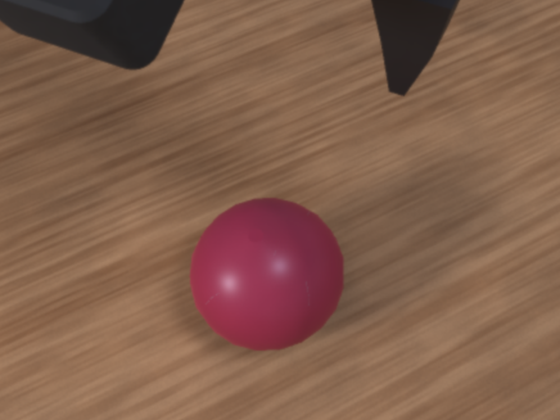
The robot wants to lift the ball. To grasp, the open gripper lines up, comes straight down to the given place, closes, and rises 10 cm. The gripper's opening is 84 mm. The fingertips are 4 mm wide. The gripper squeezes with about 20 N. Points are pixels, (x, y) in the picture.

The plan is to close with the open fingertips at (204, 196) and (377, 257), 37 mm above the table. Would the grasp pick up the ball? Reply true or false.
false
